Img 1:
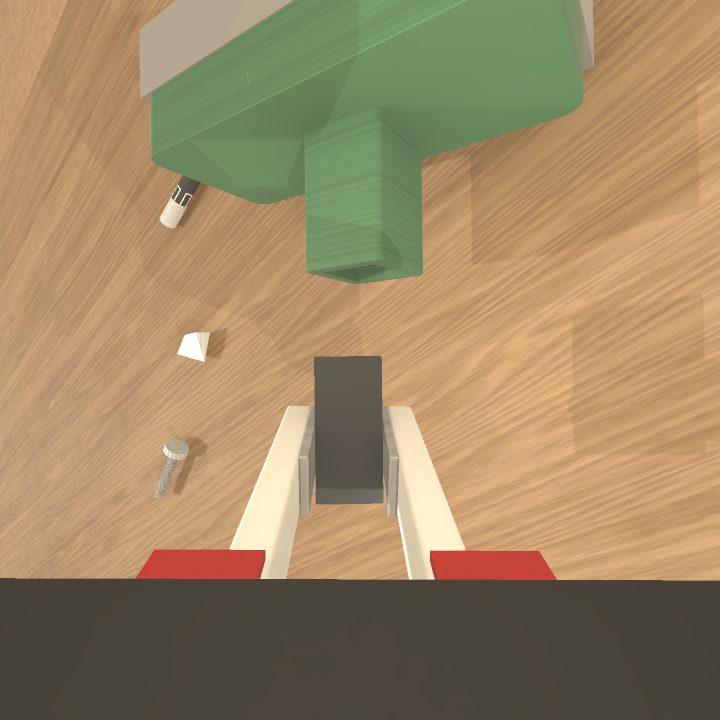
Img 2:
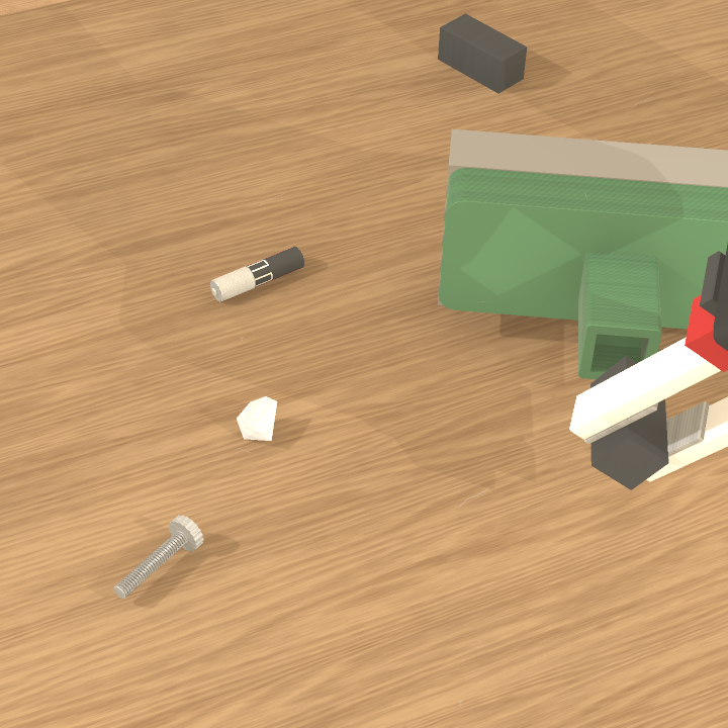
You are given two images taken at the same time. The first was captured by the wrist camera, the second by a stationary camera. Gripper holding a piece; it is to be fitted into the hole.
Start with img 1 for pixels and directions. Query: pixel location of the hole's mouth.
(365, 273)
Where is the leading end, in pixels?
(348, 356)
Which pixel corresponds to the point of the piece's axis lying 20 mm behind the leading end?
(348, 420)
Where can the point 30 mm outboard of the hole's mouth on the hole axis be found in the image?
(366, 362)
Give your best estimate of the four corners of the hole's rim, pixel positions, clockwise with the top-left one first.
(322, 272), (375, 264), (407, 274), (357, 281)
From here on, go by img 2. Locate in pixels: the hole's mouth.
(619, 355)
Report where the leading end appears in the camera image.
(627, 382)
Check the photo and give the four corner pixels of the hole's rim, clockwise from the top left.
(596, 333), (649, 338), (641, 375), (590, 371)
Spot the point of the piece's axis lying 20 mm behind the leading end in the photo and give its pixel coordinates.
(628, 419)
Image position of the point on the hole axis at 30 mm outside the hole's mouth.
(621, 408)
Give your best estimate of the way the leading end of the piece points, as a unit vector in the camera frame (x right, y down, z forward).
[0.09, -0.69, 0.72]
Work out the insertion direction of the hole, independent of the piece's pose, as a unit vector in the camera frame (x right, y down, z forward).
[0.09, -0.69, 0.72]
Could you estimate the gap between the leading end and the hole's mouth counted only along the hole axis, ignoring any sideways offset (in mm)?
28.1
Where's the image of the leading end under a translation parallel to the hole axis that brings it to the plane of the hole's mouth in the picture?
(625, 332)
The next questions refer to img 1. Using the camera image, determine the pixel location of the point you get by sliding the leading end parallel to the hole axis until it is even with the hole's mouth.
(346, 267)
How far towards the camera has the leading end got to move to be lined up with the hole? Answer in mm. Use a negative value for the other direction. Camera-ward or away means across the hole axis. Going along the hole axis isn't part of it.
-10.5
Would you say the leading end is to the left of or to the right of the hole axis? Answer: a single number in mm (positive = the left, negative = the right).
6.2
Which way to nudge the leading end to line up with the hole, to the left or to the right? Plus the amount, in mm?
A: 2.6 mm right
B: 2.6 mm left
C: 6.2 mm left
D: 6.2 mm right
D
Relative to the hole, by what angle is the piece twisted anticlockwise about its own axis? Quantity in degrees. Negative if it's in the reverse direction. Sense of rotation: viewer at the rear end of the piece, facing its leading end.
-35
